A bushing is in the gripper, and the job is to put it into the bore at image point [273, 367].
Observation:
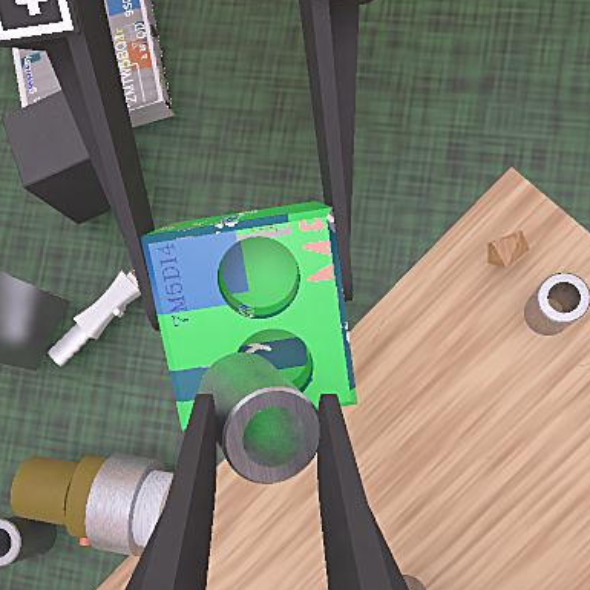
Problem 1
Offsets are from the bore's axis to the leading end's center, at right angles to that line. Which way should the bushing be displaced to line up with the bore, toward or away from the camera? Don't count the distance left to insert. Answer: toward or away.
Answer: toward
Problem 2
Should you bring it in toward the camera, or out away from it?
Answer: In toward the camera
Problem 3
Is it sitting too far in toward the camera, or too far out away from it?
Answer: Too far out away from it
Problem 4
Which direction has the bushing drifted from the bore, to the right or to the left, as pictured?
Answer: It has drifted to the left.
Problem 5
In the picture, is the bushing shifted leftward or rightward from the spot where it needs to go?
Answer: It's shifted leftward.
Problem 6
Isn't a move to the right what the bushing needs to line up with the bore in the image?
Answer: Yes
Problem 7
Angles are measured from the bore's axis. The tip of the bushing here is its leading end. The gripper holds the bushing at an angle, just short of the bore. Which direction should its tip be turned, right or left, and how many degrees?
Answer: Right, 15 degrees
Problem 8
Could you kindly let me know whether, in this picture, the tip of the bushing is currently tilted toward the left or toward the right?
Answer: The tip is tilted toward the left.
